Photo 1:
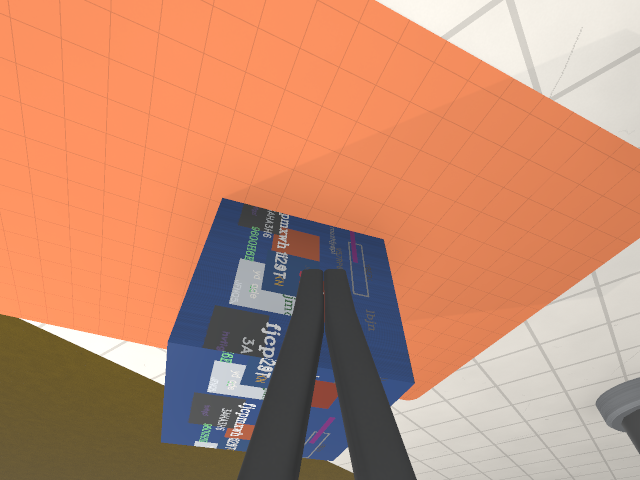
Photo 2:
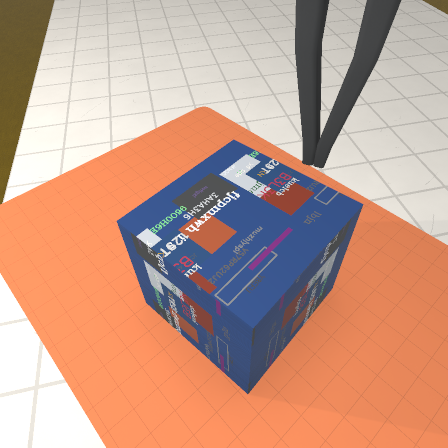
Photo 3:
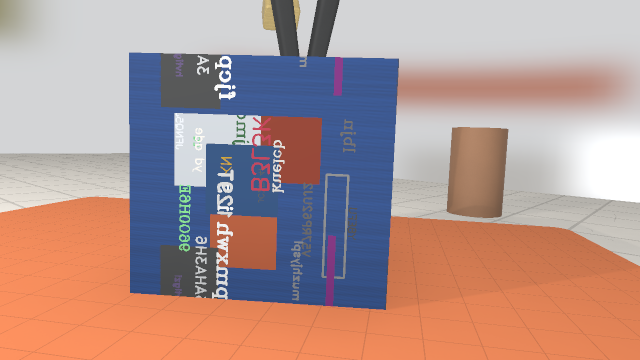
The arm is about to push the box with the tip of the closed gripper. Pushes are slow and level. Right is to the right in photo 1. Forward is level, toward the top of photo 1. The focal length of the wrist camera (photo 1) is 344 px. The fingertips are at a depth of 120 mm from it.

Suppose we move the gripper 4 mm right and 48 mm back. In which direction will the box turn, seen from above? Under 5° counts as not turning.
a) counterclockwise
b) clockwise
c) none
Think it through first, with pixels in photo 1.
The push goes from (323, 282) to (332, 355).
In photo 1, it goes mostly down.
The center of mass is at (279, 334). Projected to the push's height, it's at (274, 388).
The push's line passes right of the center of mass.
Pushing down, right of the center of mass, turns it clockwise.
Answer: b
